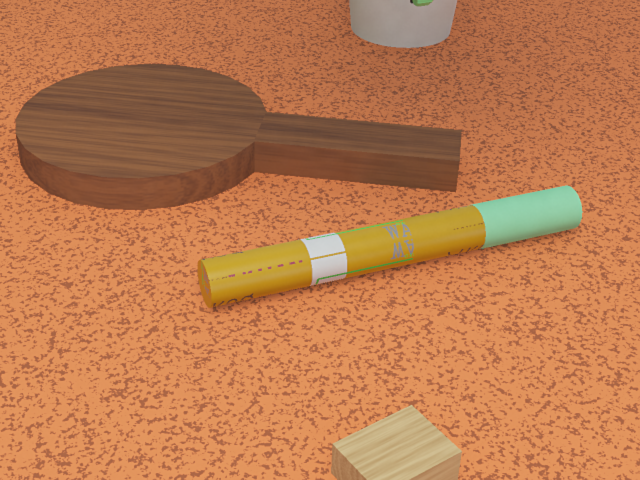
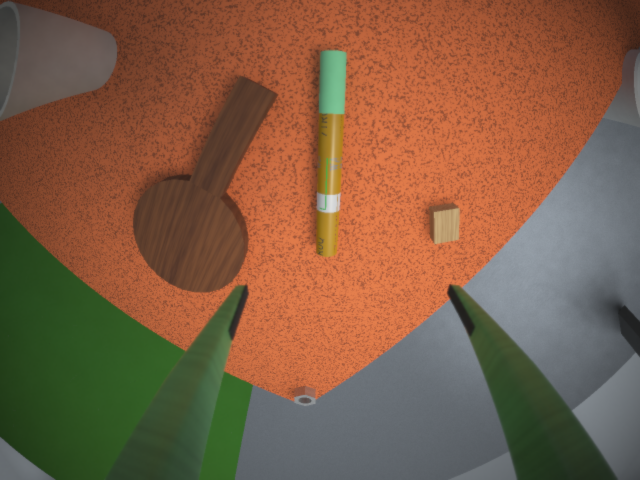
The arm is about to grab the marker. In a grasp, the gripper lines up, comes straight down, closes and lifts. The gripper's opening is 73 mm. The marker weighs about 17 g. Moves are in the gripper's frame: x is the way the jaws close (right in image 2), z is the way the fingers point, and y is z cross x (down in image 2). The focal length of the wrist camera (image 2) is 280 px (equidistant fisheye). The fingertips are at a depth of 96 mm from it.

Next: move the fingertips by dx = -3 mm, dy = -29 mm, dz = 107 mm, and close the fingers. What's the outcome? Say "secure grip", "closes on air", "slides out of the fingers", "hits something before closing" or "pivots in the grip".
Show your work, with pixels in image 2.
Open fingertips: [279, 151] and [388, 153]
Their height above the table: 7 mm
Way in: clear.
The fingers overlap it by 10 mm from their tips.
Width at the pads: 15 mm
Once gripped, the pads press on it head-on.
Weight: about 17 g
Center of mass: [330, 158], 4 mm horizontally from the middle of where it's gripped
The pads can hold that.
Answer: secure grip

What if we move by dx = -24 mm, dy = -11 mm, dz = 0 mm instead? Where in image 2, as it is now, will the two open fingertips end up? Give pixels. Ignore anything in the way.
[181, 260] and [390, 264]

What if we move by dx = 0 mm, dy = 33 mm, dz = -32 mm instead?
[246, 413] and [447, 408]
